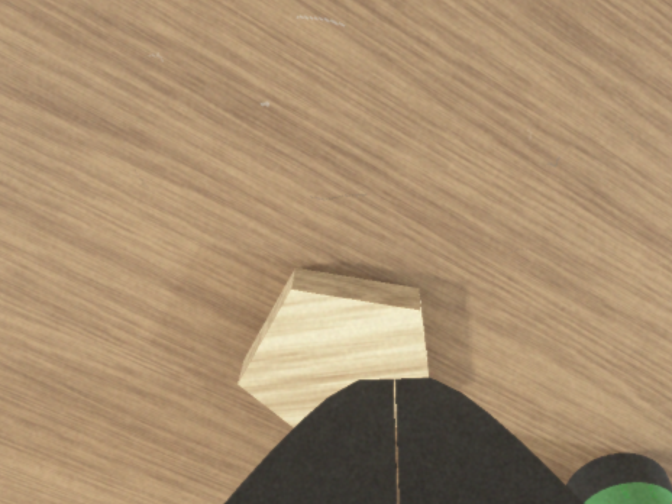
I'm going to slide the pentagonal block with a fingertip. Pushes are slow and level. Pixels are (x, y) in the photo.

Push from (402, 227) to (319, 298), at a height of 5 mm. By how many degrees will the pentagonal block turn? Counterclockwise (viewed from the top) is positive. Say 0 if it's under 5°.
19
